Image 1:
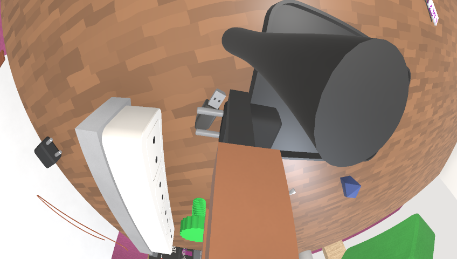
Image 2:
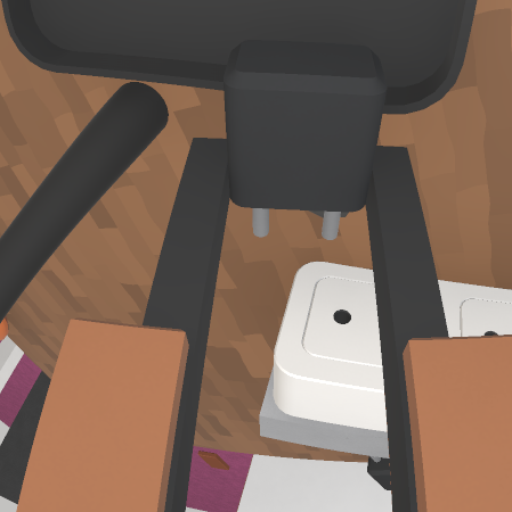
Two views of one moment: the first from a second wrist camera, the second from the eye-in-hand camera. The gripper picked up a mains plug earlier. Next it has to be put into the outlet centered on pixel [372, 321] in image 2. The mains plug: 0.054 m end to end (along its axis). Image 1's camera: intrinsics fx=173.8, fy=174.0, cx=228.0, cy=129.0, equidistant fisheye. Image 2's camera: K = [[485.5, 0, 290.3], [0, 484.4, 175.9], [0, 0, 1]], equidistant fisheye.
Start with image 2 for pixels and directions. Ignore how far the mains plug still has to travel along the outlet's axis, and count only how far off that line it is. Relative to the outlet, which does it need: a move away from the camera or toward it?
toward

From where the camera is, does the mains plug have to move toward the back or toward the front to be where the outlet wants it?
front

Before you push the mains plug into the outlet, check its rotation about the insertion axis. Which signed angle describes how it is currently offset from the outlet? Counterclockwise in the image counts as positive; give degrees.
+10.7°

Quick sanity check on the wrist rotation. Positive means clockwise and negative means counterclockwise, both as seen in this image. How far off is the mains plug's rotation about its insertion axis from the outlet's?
-10.7°

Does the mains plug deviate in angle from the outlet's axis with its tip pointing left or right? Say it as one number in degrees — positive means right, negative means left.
-0.8

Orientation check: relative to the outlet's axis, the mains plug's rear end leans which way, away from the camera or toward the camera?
Toward

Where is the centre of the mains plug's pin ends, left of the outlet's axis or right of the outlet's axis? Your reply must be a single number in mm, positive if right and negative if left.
-26

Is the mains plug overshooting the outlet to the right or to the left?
left
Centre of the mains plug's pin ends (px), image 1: (196, 121)
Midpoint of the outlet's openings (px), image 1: (155, 150)
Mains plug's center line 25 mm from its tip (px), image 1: (232, 126)
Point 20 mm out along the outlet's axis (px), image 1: (180, 153)
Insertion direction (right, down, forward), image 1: [-0.99, -0.10, -0.13]
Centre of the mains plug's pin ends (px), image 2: (295, 234)
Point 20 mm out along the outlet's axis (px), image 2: (383, 281)
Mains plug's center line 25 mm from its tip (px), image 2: (299, 165)
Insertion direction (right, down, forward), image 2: [-0.03, 0.79, 0.61]
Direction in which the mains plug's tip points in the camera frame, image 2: [-0.04, 0.75, 0.66]
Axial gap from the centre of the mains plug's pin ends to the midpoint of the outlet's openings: 30 mm
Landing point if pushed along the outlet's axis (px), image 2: (291, 299)
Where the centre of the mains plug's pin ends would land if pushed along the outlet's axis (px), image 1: (153, 117)
